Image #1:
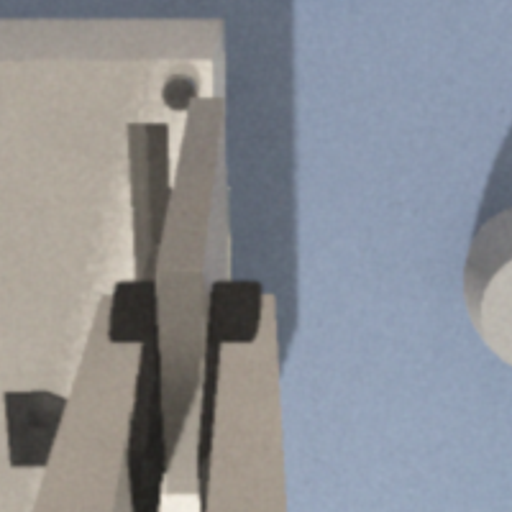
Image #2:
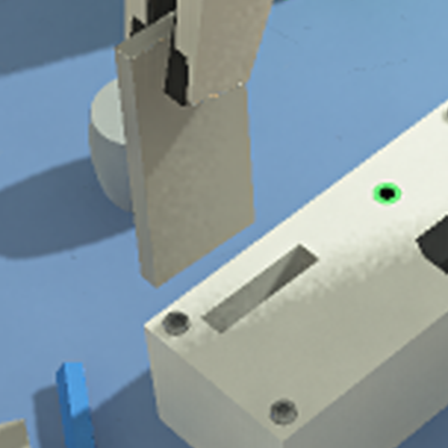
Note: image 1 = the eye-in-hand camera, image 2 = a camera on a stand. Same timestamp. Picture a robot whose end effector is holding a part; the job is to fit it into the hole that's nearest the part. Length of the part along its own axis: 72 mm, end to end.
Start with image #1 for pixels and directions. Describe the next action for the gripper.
Swing the part's tail end 2° to the near side, pivoting on its leading end. Shift the part 8.4 mm left and 11.3 mm to the far side. Then slide it straight in.
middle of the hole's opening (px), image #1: (151, 212)
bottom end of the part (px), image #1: (209, 186)
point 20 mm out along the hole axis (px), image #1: (139, 250)
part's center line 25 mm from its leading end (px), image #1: (202, 242)
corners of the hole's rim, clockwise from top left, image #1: (126, 123), (168, 122), (175, 297), (136, 298)
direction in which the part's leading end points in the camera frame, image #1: [-0.03, -0.40, 0.92]
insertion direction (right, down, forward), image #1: [-0.02, -0.35, 0.94]
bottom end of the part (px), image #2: (198, 249)
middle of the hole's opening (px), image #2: (260, 288)
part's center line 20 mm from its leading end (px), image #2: (193, 190)
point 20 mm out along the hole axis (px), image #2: (255, 234)
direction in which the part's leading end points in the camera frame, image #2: [-0.03, 0.62, 0.78]
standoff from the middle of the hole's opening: 12.2 mm
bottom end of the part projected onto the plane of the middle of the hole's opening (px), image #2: (202, 281)
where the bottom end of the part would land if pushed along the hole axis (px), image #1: (214, 165)
